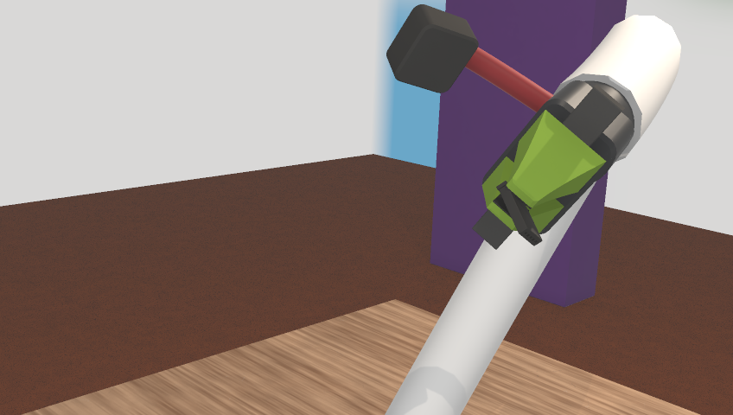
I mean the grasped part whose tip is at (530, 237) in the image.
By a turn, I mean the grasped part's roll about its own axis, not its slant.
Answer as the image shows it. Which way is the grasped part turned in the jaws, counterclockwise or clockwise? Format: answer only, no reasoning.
clockwise
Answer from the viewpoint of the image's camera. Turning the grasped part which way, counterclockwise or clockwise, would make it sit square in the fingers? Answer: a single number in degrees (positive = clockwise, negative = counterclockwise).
-22
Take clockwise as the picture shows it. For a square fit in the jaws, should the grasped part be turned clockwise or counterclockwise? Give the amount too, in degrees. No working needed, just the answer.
counterclockwise, 22 deg
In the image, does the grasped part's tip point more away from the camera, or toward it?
toward
